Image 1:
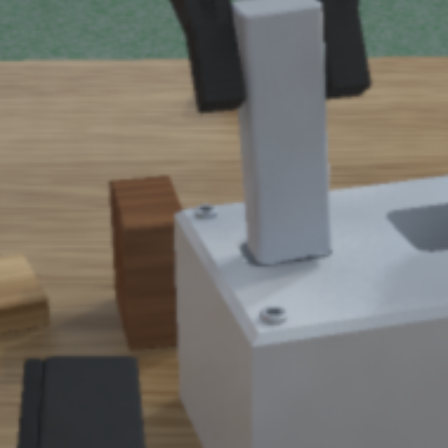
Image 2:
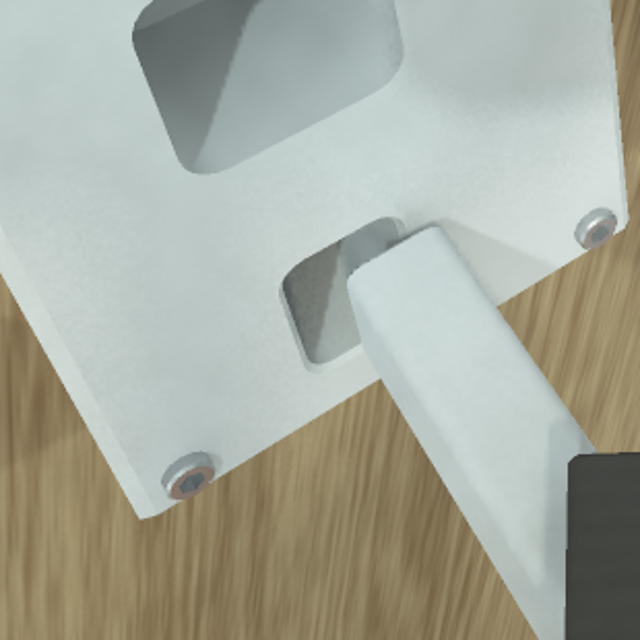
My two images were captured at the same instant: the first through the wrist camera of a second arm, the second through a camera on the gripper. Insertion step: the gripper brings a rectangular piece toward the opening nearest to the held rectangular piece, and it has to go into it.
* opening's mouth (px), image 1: (283, 248)
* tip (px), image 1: (289, 249)
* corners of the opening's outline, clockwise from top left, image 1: (235, 241), (313, 230), (333, 255), (252, 266)
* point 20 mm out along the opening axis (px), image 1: (284, 153)
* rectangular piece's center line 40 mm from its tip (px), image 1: (278, 49)
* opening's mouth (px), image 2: (354, 296)
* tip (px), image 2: (400, 288)
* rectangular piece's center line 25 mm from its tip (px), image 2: (541, 504)
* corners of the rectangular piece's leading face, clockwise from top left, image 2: (346, 272), (435, 222), (449, 302), (367, 350)
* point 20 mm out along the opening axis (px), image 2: (458, 459)
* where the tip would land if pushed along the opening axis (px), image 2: (392, 275)
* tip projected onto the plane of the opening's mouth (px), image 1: (289, 257)
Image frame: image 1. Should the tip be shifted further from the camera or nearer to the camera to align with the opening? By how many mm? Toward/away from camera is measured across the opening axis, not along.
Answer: further, 4 mm
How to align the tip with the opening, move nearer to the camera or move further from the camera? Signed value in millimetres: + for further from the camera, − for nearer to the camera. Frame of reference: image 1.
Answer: 4
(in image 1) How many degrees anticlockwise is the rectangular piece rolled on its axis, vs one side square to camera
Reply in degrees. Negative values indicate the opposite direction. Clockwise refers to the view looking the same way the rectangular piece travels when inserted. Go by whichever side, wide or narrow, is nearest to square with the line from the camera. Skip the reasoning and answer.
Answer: 16
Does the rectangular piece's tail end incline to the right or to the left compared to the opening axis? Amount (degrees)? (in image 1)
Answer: left, 3°
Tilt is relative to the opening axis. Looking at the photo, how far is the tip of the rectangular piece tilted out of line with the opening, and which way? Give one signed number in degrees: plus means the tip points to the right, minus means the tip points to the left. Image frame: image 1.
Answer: 3°
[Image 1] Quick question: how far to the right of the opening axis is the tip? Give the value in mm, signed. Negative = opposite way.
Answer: 1
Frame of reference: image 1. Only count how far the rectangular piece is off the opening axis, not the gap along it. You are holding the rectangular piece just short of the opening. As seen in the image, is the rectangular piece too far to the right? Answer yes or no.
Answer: Yes
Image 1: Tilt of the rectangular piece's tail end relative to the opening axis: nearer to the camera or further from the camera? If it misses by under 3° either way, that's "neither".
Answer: neither
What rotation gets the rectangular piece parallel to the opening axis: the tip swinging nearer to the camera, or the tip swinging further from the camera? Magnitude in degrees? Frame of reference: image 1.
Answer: nearer, 1°
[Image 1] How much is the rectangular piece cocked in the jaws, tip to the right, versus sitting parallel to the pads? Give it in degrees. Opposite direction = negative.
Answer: 4
